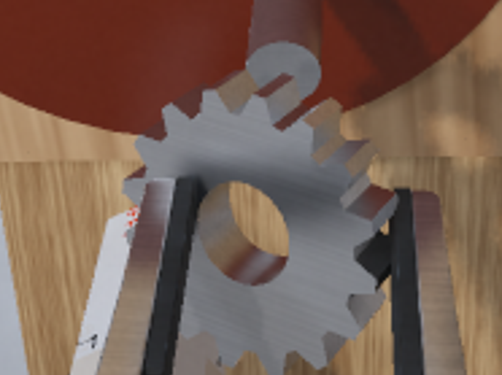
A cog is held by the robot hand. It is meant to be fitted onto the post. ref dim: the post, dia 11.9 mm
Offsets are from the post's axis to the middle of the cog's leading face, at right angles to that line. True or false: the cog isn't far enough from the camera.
False
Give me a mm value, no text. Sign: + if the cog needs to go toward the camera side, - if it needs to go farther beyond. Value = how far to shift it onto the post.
1
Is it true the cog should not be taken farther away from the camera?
Yes
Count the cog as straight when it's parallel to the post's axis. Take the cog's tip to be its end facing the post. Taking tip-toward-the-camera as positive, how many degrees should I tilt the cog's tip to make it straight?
15 degrees
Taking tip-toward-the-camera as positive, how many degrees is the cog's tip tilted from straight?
-15 degrees
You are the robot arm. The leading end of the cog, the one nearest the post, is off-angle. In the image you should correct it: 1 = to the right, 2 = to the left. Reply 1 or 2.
2
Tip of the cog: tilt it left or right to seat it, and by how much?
Left by 27°
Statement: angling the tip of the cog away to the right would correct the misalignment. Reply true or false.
false
